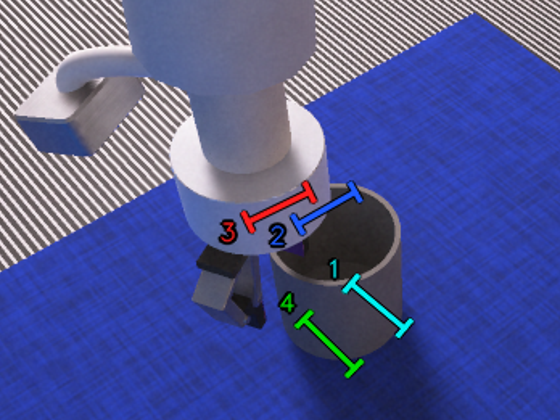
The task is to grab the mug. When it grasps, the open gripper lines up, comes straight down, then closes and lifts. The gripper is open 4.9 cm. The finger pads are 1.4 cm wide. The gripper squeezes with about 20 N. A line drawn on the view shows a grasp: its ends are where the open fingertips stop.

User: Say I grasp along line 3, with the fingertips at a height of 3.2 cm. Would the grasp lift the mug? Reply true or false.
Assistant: false
